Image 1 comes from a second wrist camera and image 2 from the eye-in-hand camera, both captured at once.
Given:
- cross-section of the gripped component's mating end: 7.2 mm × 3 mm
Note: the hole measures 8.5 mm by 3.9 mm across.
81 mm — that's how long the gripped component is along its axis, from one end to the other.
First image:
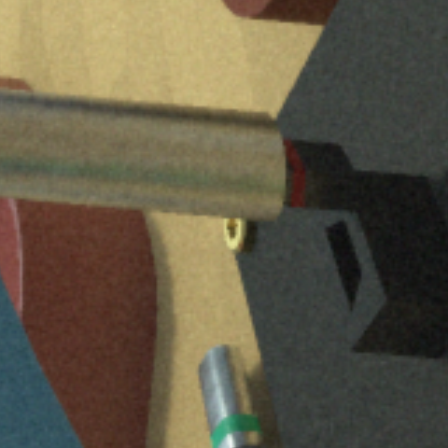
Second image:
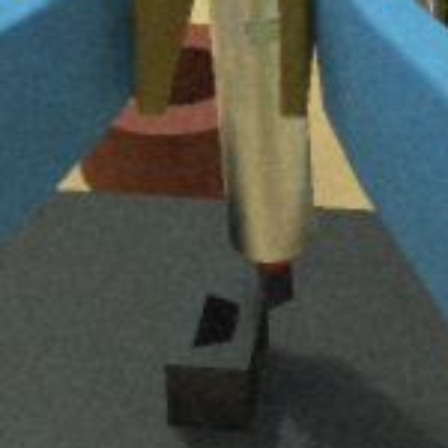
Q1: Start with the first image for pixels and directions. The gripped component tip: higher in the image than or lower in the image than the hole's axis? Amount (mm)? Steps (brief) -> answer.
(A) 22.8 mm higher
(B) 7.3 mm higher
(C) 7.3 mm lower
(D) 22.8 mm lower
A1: Leading end at (345, 173), hole at (345, 257)
Gap along the axis ≈ 0.4 mm
Pushed straight in, it lands at (349, 173)
Its miss has a component of 84.8 px up in the image
Scale that way ≈ 11.63 px/mm
Offset = 84.8 / 11.63 = 7.3 mm
So: B
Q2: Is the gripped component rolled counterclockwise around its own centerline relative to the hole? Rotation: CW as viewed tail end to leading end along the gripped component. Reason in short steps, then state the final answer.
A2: Across its leading end, its midline runs from (342, 187) to (349, 159)
Matched to the hole, that would run from (340, 183) to (350, 163)
So it's rolled about 19° counterclockwise
So: yes
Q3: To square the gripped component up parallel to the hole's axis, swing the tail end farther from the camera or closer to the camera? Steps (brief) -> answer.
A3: If it were straight, the gripped component would be seen about 64° from end-on
It's seen about 68° from end-on
Its tail end leans 68 - 64 = 4° farther from the camera, so its leading end points closer to the camera
So: closer
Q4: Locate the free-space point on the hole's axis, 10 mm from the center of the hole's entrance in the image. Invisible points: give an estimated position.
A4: (238, 248)
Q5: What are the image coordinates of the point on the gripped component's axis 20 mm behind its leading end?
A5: (127, 153)
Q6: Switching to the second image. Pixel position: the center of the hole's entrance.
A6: (218, 321)
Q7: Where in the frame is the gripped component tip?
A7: (275, 288)
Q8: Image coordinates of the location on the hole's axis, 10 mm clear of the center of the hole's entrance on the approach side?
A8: (215, 244)
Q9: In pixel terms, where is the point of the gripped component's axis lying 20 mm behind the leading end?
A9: (264, 127)
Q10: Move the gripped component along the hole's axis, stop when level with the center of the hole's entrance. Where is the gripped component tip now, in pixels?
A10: (275, 291)
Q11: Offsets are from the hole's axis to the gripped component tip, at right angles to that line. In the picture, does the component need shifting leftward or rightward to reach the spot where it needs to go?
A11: It needs shifting leftward.
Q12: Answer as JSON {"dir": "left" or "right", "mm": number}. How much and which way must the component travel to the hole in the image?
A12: {"dir": "left", "mm": 6.2}
